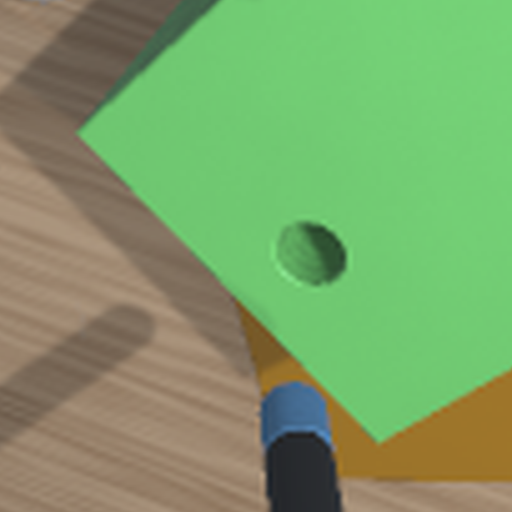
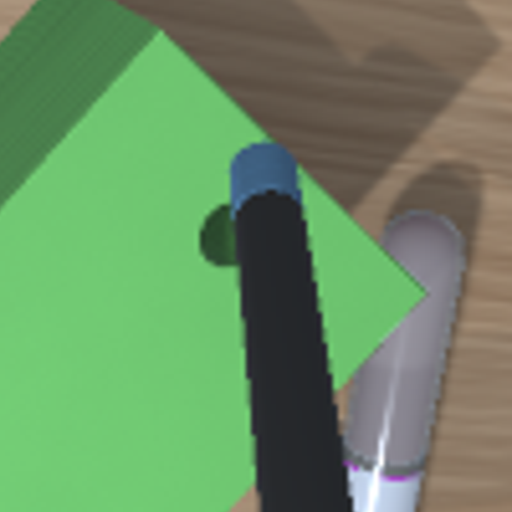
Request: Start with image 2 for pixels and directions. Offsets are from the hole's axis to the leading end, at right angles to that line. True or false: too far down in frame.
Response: False
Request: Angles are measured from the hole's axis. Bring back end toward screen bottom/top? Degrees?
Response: Toward screen top, 11°
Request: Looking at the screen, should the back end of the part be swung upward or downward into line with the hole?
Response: upward
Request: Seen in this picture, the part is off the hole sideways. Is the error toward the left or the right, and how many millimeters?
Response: Toward the left, 2.2 mm
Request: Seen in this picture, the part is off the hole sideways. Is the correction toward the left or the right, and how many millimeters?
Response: Toward the right, 2.2 mm
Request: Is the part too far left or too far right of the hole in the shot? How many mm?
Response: Left, 2.2 mm
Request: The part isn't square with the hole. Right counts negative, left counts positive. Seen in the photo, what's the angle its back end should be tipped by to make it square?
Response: -20°
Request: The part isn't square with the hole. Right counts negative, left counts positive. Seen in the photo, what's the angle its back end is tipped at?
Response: 20°
